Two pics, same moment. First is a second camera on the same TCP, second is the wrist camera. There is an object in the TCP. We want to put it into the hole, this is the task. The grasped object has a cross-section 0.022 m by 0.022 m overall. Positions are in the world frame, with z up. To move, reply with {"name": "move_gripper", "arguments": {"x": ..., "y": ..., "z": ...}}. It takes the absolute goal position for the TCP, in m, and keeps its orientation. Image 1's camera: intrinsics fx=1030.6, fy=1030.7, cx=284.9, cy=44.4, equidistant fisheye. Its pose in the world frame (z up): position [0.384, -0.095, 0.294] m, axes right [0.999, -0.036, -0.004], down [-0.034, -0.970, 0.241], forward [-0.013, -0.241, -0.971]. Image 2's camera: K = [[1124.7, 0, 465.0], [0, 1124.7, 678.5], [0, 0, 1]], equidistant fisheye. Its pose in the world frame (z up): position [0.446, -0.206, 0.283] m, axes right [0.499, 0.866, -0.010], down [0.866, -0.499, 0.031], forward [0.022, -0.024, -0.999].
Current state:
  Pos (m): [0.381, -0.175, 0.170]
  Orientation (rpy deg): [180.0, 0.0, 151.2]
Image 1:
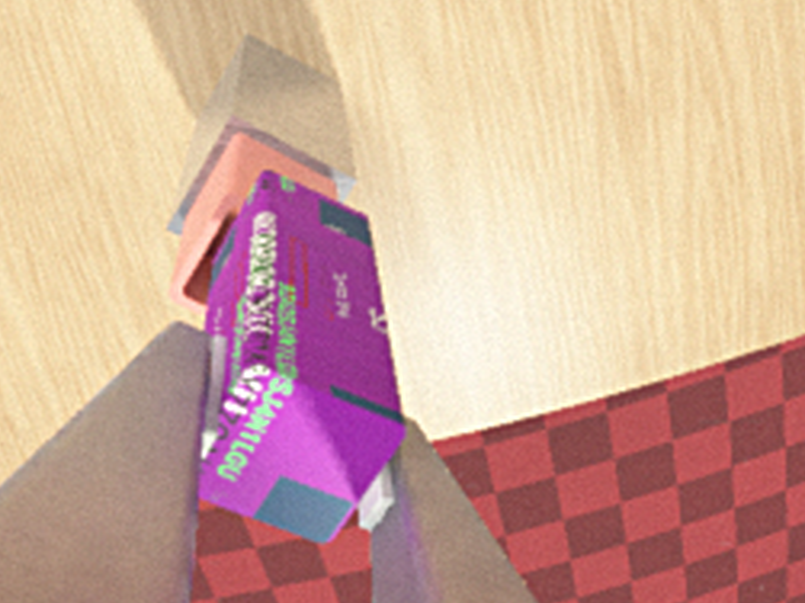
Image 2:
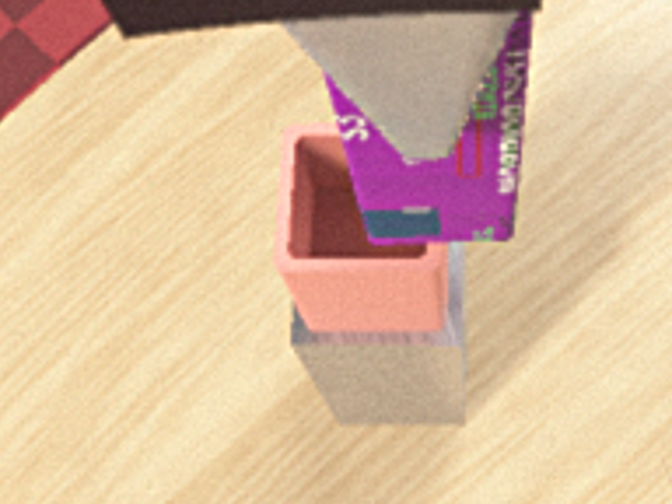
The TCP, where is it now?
[0.381, -0.175, 0.170]

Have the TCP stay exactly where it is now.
{"name": "move_gripper", "arguments": {"x": 0.381, "y": -0.175, "z": 0.170}}

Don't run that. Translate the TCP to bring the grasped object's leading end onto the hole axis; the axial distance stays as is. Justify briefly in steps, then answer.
Now at [0.381, -0.175, 0.170]
Move by [-0.007, -0.011, 0.000]
x: 0.381 - 0.007 = 0.374
y: -0.175 - 0.011 = -0.186
z: 0.170 + 0.000 = 0.170
=> {"name": "move_gripper", "arguments": {"x": 0.374, "y": -0.186, "z": 0.170}}
